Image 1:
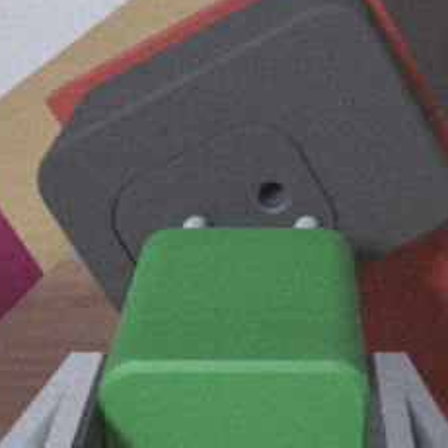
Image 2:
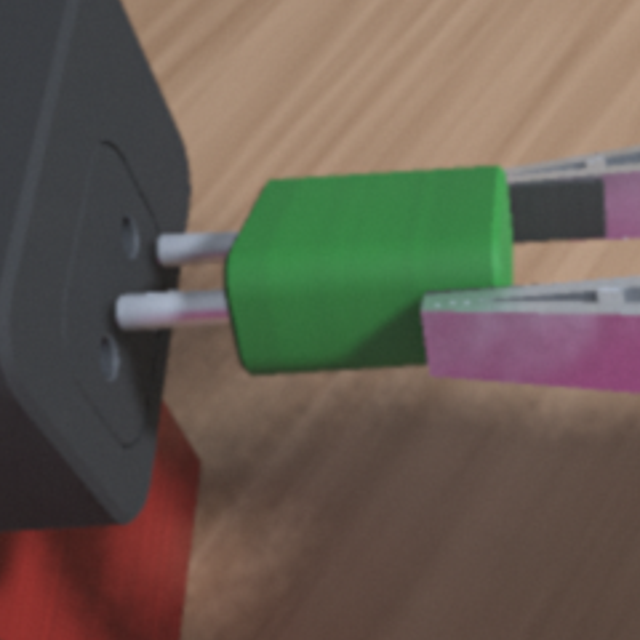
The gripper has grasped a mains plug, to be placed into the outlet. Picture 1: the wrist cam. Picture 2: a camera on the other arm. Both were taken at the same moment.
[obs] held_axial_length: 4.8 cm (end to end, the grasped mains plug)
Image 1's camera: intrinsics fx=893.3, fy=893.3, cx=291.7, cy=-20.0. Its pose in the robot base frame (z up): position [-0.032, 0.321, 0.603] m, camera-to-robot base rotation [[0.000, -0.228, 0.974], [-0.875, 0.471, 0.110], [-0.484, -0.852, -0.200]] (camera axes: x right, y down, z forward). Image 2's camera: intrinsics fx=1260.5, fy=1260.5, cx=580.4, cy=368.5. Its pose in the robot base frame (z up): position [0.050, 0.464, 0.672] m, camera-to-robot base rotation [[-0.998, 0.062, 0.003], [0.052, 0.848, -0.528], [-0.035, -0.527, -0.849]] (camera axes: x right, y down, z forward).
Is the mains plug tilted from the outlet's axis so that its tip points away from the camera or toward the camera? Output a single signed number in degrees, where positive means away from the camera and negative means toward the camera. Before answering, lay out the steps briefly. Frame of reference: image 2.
If it were straight, the mains plug would be seen about 71° from end-on
It's seen about 71° from end-on
Its rear end leans 71 - 71 = 0°
Answer: 0

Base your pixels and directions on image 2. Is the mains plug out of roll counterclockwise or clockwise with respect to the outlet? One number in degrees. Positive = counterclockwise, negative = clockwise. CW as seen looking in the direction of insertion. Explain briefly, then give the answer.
Across its tip, its midline runs from x=137, y=266 to x=144, y=295
Matched to the outlet, that would run from x=135, y=271 to x=146, y=290
So it's rolled about 29° clockwise
Answer: -29

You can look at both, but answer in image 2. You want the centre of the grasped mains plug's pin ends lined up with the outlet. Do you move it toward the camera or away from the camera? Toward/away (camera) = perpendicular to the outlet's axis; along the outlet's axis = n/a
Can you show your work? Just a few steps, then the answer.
Image 2: tip at x=140, y=280, outlet at x=120, y=295
Image 1: tip at x=252, y=226, outlet at x=224, y=221
Let g be the gap along the axis, d the offset away from image 2's camera, and s the offset downward in image 2
s ≈ -1.6 mm
In image 2 it looks 2.7 mm out along the axis: 0.94 g + 0.34 d = 2.7
In image 1 it looks 4.8 mm across the axis (right is positive): 0.96 d - 0.27 s = 4.8
Solving: g = 1.2 mm, d = 4.6 mm
Answer: toward

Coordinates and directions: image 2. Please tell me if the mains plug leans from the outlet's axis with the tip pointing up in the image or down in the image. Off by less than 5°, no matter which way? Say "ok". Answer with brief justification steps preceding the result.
Tip at x=140, y=280
30 mm back along its center line: x=369, y=266
If it were straight, that would be at x=369, y=266
The difference has a component of 0.0 px up in the image
At about 7.66 px/mm, that's 0.0 / 7.66 = 0.0 mm
Its rear end leans asin(0.0 / 30) = 0° that way
Answer: ok

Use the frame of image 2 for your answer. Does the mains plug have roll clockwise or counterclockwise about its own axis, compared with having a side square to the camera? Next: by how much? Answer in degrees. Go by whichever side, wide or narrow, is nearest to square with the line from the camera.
counterclockwise, 24°
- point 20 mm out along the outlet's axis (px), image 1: x=214, y=286
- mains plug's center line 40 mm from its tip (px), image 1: x=238, y=382
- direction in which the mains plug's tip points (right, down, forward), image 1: [0.00, -0.23, 0.97]
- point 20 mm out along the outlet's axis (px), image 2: x=276, y=285
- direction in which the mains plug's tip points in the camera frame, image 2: [-1.00, 0.06, 0.00]
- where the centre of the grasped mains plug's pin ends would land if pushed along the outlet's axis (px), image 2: x=131, y=281
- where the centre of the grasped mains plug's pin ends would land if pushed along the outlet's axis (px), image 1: x=252, y=223
